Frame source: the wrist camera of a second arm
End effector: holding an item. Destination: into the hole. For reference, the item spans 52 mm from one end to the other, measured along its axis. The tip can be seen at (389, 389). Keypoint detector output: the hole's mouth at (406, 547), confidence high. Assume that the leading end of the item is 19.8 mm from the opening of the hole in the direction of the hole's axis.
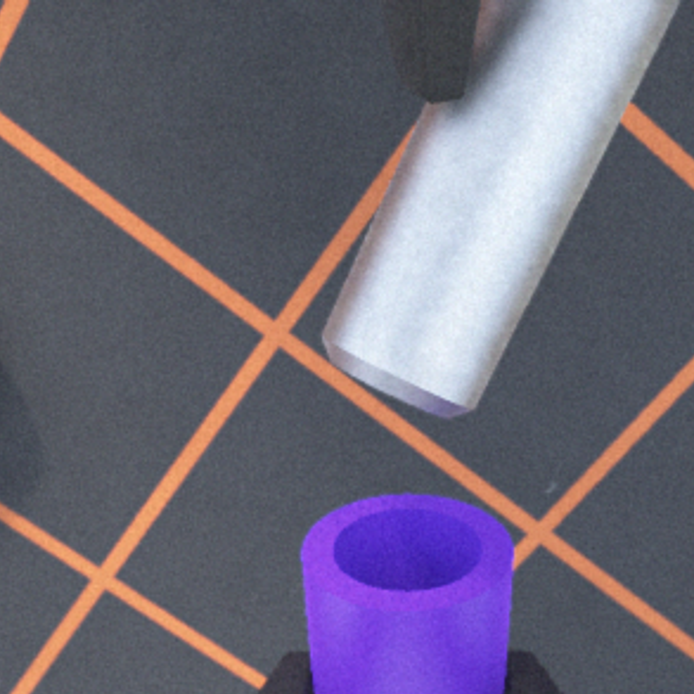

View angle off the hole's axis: 56°
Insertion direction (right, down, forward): [0.05, 0.82, 0.57]
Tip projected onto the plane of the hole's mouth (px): (393, 573)
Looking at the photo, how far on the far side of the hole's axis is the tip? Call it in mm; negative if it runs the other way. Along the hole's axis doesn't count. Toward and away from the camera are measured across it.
-4.7
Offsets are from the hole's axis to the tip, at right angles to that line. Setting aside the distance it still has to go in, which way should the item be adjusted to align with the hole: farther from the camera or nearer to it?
Farther
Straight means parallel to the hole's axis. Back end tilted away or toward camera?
away
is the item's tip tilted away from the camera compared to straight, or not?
no
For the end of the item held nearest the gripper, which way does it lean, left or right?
right
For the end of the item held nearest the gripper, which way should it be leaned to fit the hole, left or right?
left
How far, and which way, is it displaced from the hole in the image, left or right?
1.4 mm left
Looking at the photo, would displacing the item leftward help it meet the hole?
No
